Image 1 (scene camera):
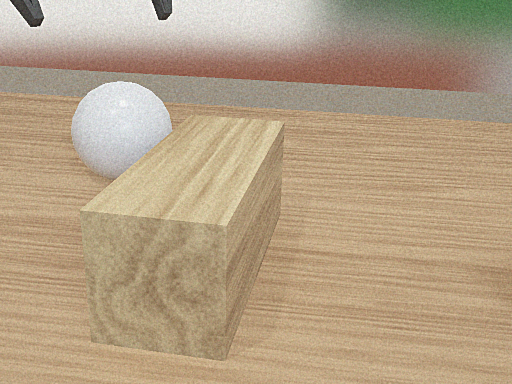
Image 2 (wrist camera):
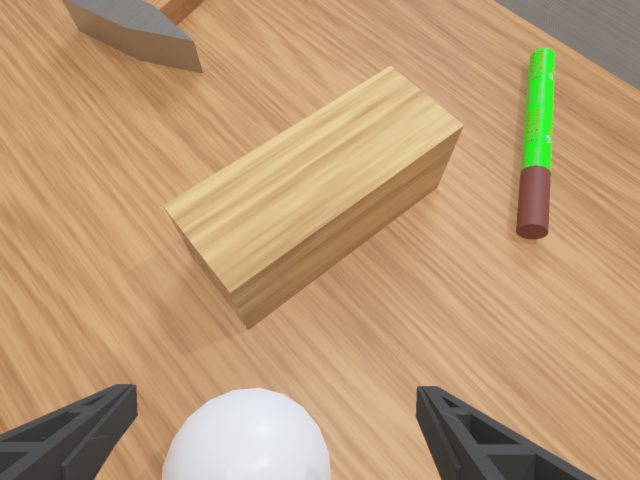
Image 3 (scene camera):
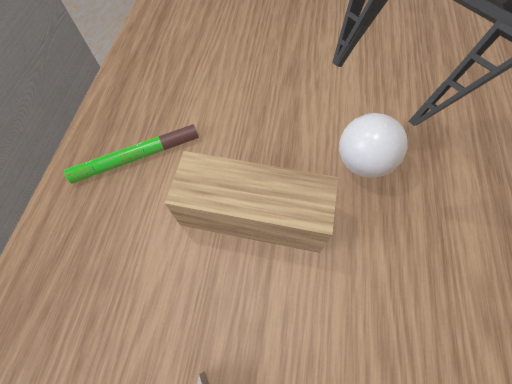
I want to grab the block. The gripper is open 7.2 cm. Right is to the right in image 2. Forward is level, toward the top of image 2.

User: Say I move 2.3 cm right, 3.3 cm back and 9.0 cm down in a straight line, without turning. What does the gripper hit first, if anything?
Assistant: The ball
